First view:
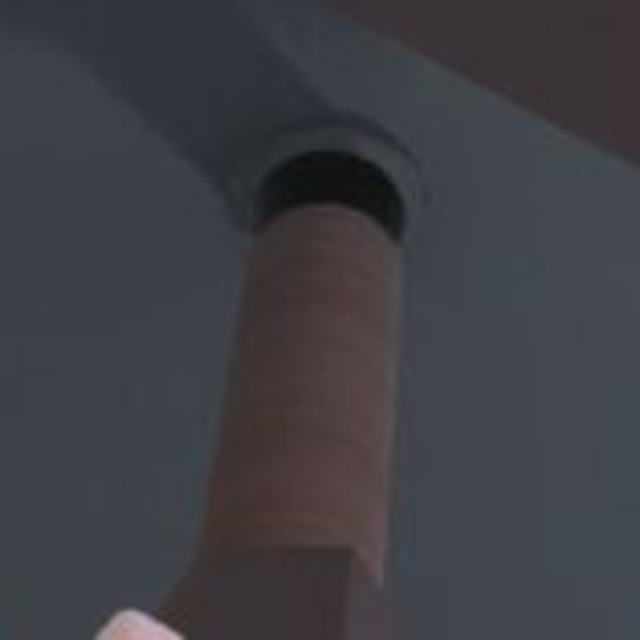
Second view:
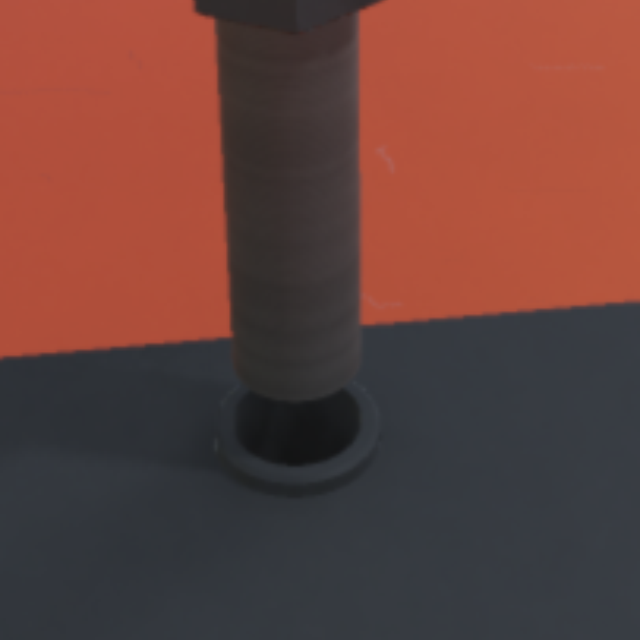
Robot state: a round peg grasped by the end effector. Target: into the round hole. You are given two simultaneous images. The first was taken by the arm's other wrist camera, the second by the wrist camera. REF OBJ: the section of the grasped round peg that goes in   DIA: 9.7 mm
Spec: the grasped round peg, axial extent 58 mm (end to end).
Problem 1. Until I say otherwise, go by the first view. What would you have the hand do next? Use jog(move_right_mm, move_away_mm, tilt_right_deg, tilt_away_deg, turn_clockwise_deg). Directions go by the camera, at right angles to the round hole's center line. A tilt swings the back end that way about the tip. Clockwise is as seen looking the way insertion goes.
jog(-0.1, 0.0, 0, 0, 0)

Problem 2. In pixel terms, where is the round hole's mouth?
[328, 217]

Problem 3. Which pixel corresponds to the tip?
[324, 271]

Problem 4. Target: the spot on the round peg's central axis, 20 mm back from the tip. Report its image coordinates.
[299, 482]

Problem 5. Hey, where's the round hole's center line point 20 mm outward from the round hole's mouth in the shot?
[306, 411]

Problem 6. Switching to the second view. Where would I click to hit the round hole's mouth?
[297, 419]

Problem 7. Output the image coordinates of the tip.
[296, 357]

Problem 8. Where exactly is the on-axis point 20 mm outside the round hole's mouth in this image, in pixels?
[292, 209]

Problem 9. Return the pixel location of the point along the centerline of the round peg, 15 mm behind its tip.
[292, 195]

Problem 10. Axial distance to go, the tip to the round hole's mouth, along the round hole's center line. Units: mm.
6.2 mm

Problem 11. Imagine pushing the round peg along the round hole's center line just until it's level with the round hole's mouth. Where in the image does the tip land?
[298, 418]

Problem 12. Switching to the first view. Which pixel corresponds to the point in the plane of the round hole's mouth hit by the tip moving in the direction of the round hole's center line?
[330, 217]
